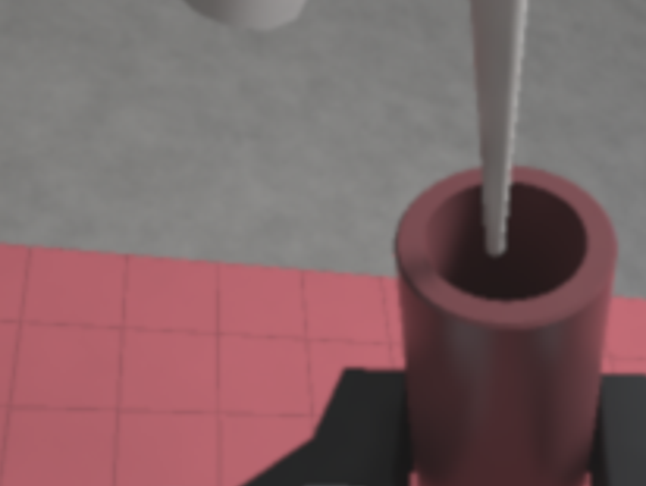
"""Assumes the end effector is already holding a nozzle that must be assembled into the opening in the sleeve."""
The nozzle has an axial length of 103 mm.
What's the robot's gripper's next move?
It's lined up and straight, so guide it straight in.
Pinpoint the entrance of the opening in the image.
[505, 238]
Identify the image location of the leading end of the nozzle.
[494, 249]
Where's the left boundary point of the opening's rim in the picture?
[423, 236]
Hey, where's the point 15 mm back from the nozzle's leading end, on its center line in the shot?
[496, 119]
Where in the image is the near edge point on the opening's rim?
[505, 302]
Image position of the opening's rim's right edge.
[588, 239]
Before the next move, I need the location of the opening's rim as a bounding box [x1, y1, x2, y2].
[423, 181, 587, 301]
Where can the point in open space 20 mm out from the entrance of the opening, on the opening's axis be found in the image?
[509, 57]
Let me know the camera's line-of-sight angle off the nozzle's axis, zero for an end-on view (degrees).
42
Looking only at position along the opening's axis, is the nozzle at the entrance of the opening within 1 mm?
Yes
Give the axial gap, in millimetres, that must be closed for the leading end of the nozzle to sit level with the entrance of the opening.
0.2 mm
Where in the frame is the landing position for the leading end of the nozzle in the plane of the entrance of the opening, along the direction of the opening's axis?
[494, 250]
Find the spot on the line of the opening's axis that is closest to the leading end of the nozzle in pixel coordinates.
[505, 237]
